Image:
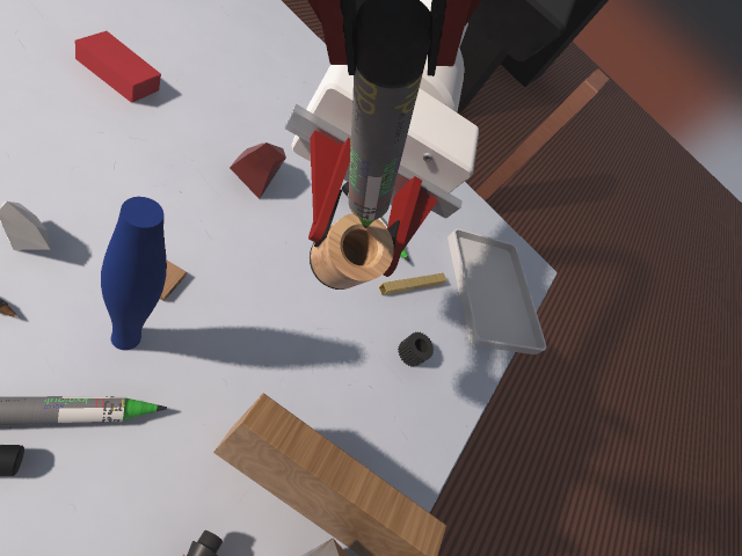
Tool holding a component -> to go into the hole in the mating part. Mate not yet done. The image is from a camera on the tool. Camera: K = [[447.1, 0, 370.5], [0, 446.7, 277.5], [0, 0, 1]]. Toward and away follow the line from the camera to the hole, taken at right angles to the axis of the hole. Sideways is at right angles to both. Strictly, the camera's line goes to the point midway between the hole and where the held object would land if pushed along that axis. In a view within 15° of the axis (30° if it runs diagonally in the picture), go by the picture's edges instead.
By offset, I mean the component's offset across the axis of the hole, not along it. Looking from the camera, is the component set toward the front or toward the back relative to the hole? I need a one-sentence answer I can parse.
It is set toward the back.
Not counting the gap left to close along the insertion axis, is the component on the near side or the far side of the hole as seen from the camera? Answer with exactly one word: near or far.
far
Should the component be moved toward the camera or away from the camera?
toward the camera
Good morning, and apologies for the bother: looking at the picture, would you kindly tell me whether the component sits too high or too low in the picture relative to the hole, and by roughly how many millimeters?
Too high, by 6.8 mm
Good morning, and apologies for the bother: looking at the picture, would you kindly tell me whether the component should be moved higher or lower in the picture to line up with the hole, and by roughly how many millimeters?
Lower, by 6.8 mm
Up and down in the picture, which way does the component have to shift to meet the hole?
Down
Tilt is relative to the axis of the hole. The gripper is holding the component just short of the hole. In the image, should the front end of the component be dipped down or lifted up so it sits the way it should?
up
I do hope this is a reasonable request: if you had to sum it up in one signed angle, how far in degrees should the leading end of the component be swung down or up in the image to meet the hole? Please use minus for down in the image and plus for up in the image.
+16°
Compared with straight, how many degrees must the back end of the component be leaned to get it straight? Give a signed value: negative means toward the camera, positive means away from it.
+11°
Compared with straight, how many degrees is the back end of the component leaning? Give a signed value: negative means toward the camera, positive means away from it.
-11°
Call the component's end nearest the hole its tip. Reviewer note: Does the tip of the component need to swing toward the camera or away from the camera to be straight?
The tip needs to swing 11° toward the camera.
